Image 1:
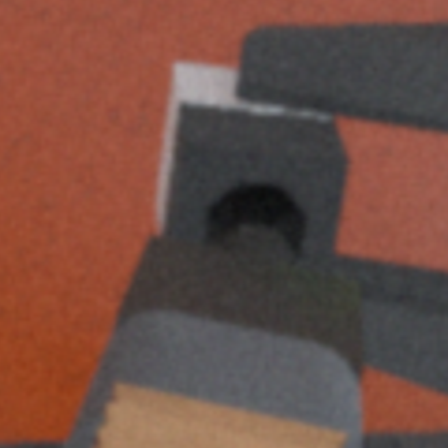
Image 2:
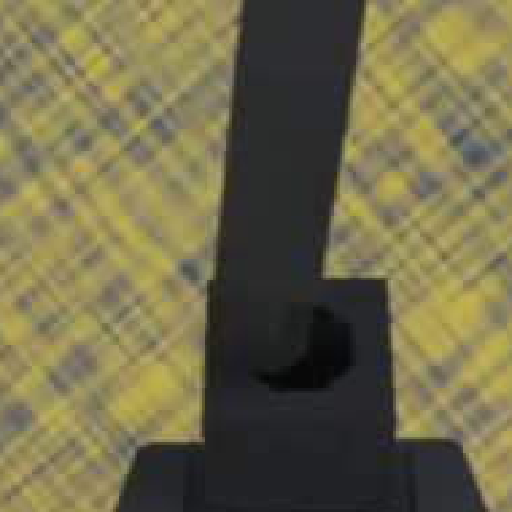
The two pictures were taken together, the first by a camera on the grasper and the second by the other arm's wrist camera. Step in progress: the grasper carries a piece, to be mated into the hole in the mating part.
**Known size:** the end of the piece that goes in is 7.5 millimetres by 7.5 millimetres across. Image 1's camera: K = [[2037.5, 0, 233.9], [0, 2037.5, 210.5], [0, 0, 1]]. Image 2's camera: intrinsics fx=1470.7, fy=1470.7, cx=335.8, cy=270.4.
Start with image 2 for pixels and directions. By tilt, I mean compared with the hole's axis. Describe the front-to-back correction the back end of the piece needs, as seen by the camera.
Leaning toward the camera

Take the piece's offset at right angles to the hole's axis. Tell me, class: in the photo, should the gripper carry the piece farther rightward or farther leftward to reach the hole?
It should carry it farther rightward.

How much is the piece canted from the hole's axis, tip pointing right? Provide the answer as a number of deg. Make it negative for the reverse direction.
-7
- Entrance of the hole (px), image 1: (255, 230)
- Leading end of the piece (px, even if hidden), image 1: (250, 266)
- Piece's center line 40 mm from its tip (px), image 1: (227, 401)
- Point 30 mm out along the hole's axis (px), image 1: (282, 372)
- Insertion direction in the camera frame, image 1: [-0.06, -0.33, 0.94]
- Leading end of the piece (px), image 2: (258, 339)
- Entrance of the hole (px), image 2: (298, 346)
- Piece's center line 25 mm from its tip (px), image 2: (295, 61)
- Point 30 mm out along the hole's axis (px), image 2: (295, 33)
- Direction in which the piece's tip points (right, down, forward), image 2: [-0.13, 0.77, 0.63]
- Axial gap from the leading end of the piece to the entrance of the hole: 1 mm
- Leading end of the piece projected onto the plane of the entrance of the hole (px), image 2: (259, 346)
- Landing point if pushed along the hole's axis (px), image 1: (250, 263)

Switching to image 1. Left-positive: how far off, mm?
1 mm

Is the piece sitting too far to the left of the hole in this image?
Yes

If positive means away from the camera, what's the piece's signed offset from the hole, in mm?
+3 mm

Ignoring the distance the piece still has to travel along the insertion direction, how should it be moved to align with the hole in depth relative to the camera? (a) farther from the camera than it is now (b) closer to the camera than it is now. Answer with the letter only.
b

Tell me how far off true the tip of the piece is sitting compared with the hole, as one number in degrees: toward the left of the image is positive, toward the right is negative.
-4°

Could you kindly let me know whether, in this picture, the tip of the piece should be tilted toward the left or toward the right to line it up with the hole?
The tip should be tilted toward the left.
